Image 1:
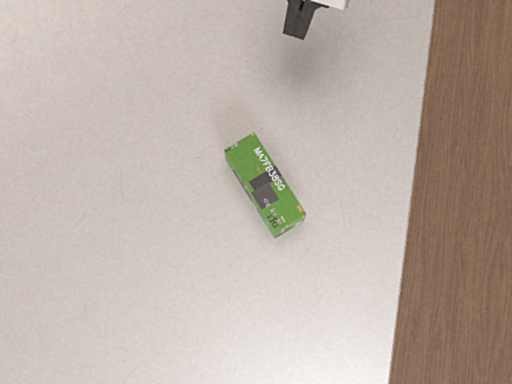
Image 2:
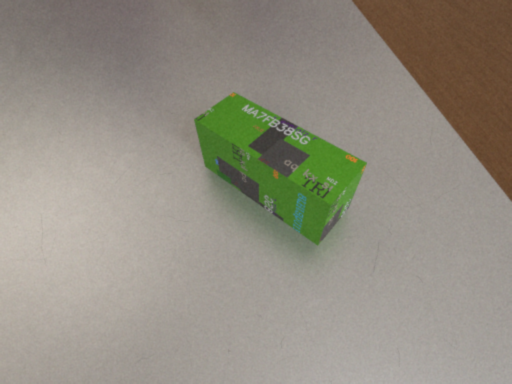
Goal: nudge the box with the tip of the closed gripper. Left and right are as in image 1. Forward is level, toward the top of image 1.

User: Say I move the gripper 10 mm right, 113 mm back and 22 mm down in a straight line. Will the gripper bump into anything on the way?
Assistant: No.
